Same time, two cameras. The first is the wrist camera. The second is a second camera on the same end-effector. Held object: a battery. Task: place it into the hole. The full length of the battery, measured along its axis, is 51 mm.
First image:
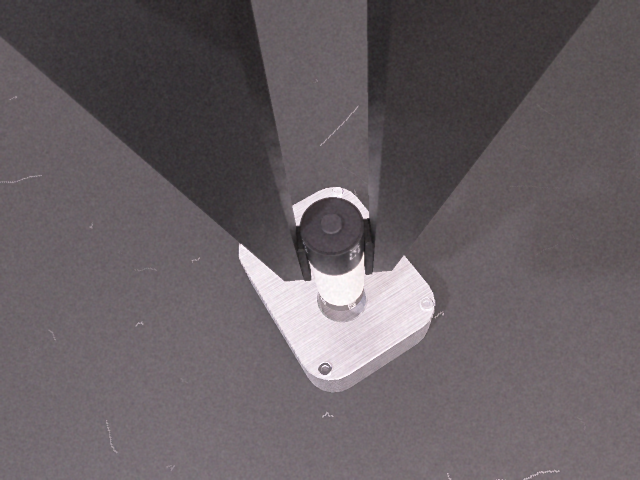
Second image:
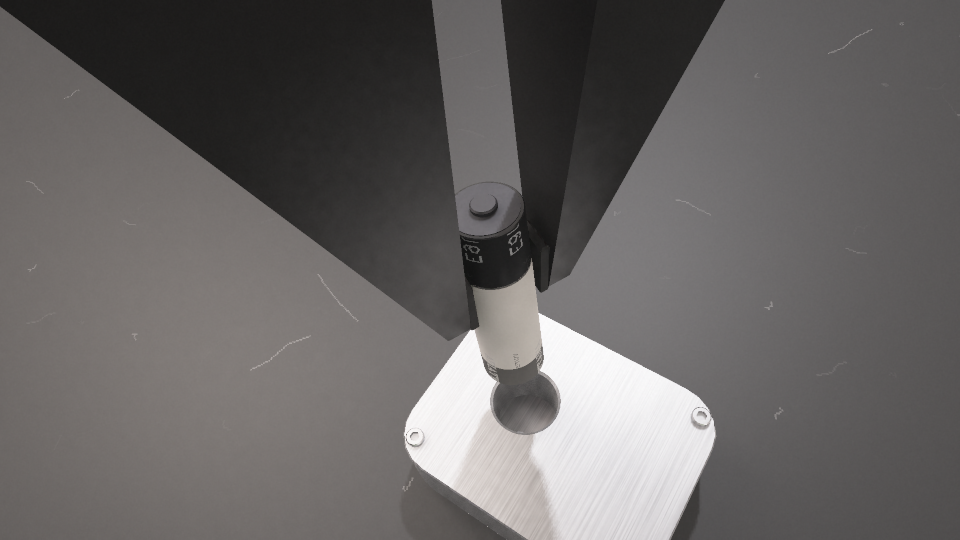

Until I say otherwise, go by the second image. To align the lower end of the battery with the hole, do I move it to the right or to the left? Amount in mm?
Right, 1.7 mm
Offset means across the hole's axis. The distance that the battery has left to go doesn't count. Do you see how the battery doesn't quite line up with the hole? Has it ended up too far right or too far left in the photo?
It's ended up too far left.
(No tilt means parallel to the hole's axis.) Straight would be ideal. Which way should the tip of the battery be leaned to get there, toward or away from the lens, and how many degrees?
Away from the lens, 6.6°
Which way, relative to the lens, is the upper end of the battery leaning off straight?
Away from the lens
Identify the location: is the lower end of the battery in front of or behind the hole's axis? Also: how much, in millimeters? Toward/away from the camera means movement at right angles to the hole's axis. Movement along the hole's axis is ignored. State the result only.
Behind, 3.7 mm
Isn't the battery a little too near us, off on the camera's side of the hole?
No
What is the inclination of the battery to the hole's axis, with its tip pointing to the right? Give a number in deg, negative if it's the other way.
2.3
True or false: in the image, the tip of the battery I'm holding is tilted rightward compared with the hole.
True
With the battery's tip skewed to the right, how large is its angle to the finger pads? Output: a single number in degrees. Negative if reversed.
-1.0
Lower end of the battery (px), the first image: (341, 289)
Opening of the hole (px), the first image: (342, 298)
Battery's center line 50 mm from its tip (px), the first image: (331, 225)
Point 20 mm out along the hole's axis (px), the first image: (339, 273)
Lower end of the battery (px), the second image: (513, 358)
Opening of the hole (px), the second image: (525, 400)
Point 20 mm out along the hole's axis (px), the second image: (522, 367)
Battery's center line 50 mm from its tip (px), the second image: (484, 208)
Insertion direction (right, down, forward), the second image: [0.10, 0.55, 0.83]
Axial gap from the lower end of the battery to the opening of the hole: 17.2 mm
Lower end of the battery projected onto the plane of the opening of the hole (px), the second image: (516, 387)
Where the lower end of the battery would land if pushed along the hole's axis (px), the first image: (343, 308)
